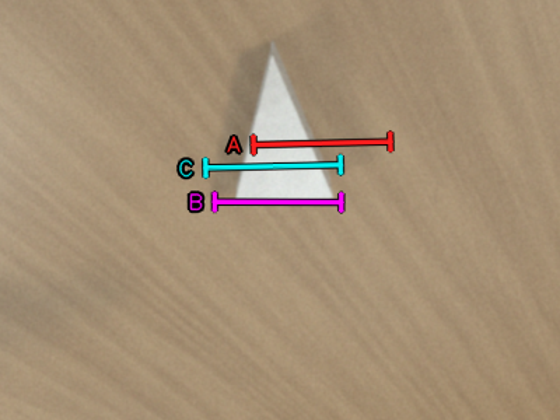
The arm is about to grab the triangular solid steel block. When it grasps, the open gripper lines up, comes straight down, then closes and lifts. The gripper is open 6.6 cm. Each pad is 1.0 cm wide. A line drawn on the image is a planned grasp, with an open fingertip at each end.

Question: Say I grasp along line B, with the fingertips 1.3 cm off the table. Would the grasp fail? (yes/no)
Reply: yes
